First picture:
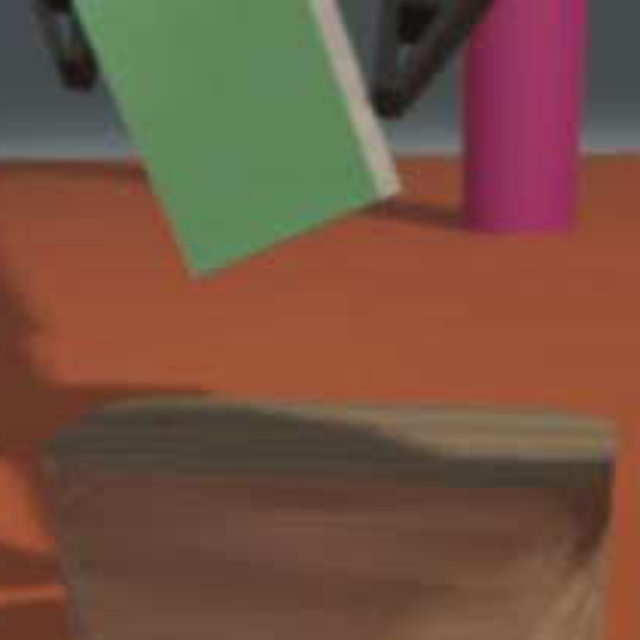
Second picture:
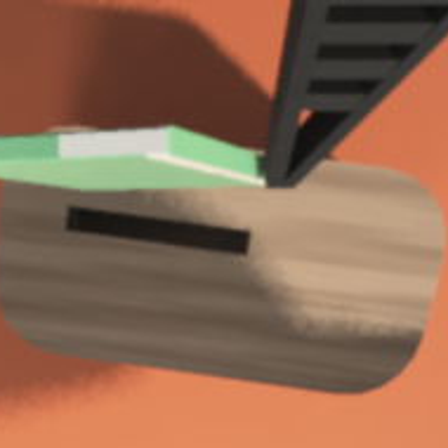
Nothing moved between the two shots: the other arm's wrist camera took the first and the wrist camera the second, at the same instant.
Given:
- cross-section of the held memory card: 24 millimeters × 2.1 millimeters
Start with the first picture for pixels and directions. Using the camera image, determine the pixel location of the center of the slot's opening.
[267, 424]
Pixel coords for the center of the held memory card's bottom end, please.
[297, 236]
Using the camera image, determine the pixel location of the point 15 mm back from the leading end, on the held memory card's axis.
[238, 87]
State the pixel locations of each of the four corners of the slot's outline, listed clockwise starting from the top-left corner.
[154, 423], [165, 416], [380, 424], [374, 432]
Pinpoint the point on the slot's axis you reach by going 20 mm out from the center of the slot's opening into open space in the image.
[253, 229]
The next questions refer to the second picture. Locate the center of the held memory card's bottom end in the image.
[182, 177]
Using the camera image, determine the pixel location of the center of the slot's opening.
[157, 230]
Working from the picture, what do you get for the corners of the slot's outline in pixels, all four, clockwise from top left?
[67, 205], [251, 230], [247, 255], [65, 230]
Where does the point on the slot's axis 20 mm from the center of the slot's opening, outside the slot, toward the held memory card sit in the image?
[149, 231]
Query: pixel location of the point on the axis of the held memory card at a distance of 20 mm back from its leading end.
[101, 161]
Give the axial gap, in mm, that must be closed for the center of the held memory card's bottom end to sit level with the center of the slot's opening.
19 mm
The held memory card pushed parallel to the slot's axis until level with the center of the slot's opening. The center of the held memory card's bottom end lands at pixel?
[185, 185]
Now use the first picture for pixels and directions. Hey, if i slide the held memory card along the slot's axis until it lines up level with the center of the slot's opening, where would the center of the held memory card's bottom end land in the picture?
[306, 411]
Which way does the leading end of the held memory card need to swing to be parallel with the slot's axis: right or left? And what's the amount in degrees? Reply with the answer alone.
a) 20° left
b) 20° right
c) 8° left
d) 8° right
a
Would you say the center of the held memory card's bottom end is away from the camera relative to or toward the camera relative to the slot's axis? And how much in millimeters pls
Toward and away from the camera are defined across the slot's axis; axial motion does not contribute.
5 mm away
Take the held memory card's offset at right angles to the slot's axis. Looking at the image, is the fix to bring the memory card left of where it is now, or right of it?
The fix is to bring it left.
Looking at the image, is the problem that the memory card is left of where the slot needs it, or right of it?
It's right of it.
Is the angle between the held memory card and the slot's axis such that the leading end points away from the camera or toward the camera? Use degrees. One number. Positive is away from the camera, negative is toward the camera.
-5
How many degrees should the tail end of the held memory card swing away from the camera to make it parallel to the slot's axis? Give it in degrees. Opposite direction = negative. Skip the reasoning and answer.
-5
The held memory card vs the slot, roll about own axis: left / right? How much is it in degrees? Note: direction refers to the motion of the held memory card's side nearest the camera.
7° right
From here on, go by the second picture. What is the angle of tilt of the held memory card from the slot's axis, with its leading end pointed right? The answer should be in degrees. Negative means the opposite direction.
21
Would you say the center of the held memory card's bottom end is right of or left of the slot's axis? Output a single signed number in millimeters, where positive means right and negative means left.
4
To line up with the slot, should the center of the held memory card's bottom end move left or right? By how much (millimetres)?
4 mm left
